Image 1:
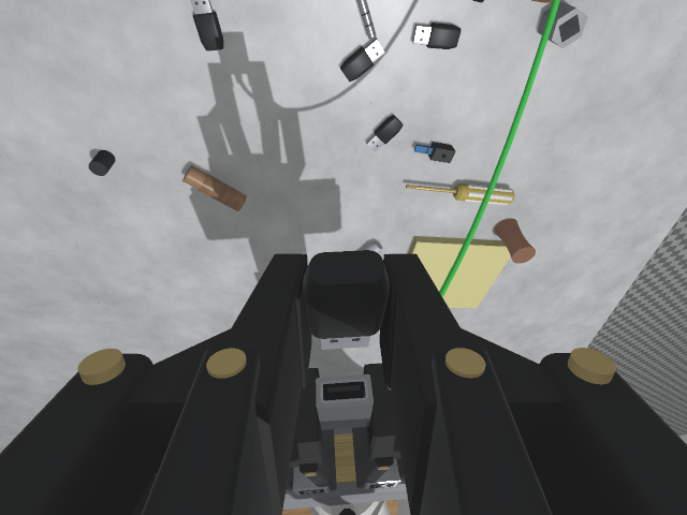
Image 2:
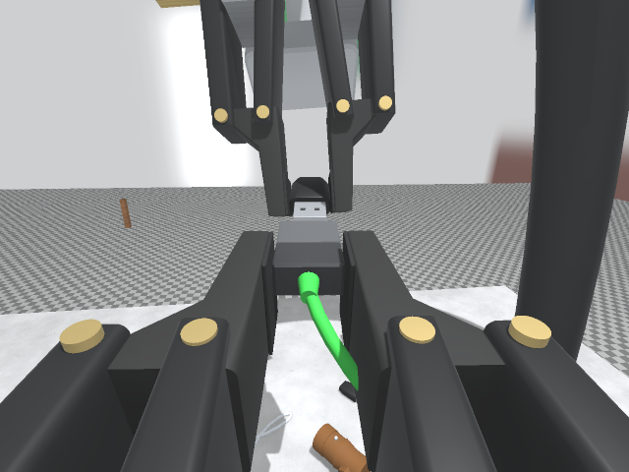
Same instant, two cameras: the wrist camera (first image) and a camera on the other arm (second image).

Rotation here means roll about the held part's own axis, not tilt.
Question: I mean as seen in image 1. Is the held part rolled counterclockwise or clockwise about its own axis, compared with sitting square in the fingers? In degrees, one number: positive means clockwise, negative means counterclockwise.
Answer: -4
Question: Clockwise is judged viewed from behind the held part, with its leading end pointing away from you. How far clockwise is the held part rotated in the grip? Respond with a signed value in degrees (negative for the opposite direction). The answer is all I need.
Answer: -4
